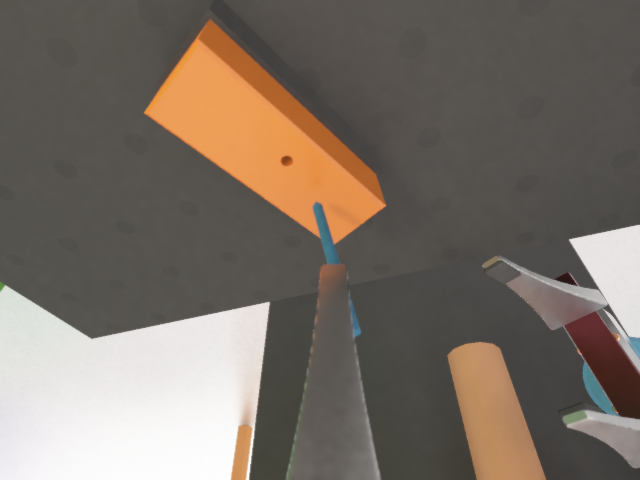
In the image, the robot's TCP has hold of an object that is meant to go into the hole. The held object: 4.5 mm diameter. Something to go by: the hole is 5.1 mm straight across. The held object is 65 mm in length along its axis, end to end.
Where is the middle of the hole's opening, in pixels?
(287, 161)

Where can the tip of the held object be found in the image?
(316, 202)

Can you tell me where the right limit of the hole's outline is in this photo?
(293, 161)

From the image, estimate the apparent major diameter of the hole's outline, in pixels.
12 px

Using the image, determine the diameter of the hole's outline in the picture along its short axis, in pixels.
11 px

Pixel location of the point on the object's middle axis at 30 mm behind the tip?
(330, 252)

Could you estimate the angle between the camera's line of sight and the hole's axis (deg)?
30 degrees

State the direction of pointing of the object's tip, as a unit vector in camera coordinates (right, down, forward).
[-0.19, -0.70, 0.69]

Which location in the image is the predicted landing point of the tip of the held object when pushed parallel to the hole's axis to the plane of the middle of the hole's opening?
(315, 194)

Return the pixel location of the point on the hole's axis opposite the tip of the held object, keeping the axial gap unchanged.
(287, 169)

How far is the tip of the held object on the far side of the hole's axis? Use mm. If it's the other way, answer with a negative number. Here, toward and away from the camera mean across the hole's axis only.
17.4

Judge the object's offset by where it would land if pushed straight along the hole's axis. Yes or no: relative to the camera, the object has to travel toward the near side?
Yes

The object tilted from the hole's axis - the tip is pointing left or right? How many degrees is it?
left, 7 degrees

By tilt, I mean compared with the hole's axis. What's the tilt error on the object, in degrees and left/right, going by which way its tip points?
7° left

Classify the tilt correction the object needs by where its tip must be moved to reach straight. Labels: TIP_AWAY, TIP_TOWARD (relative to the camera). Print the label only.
TIP_AWAY

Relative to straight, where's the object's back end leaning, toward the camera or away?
It's leaning away from the camera.
